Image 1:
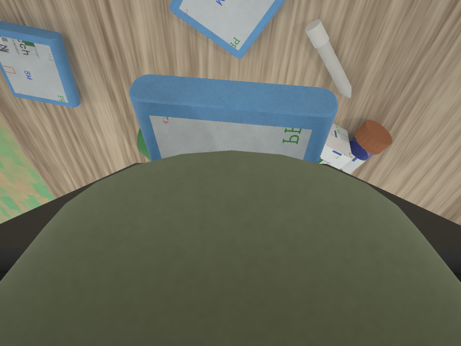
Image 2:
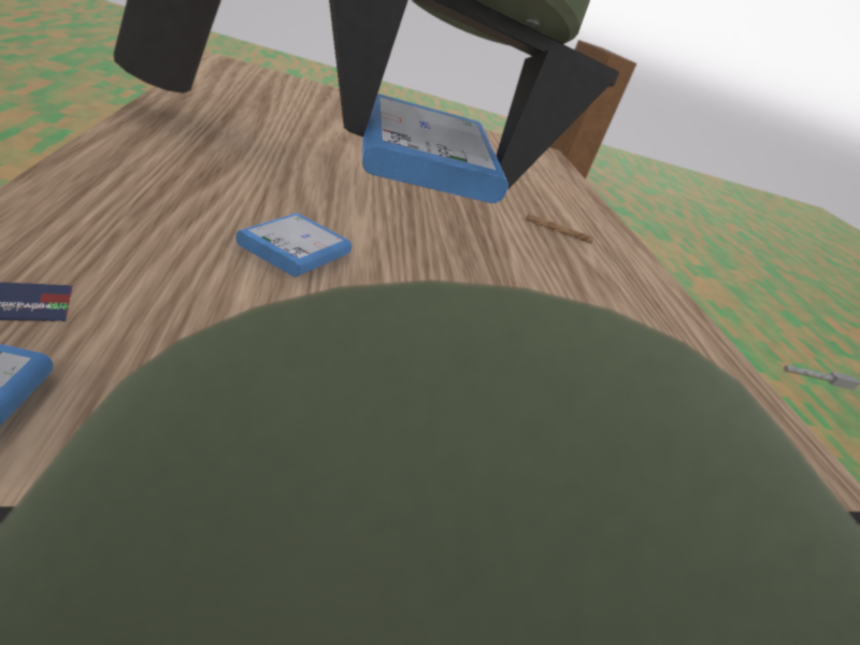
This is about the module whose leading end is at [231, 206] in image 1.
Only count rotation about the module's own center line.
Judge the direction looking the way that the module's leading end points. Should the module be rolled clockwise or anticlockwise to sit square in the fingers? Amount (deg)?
anticlockwise, 7 degrees
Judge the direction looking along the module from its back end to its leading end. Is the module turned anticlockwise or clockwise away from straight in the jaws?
clockwise
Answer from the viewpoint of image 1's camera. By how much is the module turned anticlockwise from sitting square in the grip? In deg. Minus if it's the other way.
-7
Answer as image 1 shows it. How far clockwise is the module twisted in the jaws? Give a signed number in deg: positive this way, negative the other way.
+7
